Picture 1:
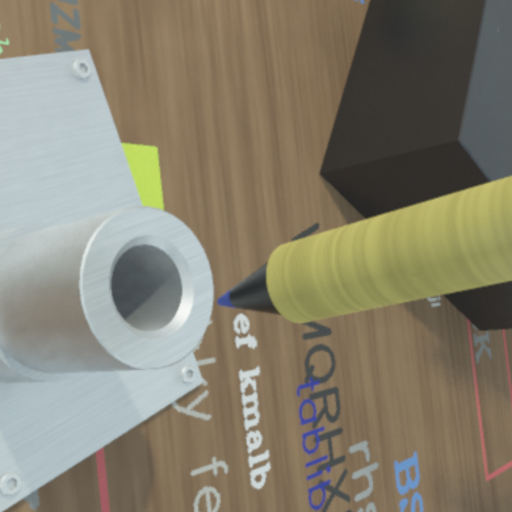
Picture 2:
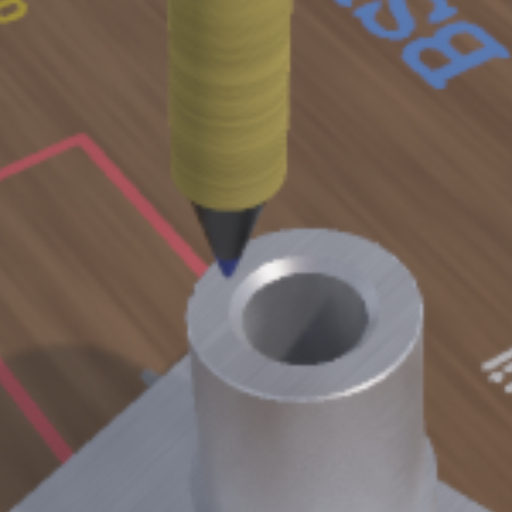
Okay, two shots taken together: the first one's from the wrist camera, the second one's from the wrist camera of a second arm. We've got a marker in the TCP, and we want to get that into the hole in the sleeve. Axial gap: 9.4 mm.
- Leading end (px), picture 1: [220, 301]
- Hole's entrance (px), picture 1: [153, 286]
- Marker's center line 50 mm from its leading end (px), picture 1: [412, 253]
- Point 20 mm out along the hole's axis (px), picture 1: [218, 277]
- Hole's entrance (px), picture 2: [304, 309]
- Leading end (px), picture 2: [227, 273]
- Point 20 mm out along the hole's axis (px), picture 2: [299, 211]
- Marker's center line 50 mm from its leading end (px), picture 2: [229, 19]
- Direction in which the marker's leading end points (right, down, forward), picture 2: [-0.04, 0.76, 0.64]
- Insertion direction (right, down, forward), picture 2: [0.03, 0.81, 0.59]
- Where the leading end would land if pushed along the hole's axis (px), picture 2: [231, 319]
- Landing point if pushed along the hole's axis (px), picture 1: [190, 305]
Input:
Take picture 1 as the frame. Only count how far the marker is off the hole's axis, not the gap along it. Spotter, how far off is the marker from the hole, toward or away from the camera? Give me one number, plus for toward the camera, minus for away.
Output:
-9.6 mm
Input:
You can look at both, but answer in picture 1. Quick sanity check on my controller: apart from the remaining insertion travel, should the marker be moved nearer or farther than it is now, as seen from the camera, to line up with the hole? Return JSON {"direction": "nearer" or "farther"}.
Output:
{"direction": "nearer"}
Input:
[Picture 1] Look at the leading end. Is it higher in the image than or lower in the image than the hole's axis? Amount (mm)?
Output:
Lower, 5.0 mm
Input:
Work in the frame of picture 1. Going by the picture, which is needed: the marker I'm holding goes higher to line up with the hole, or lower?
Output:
higher
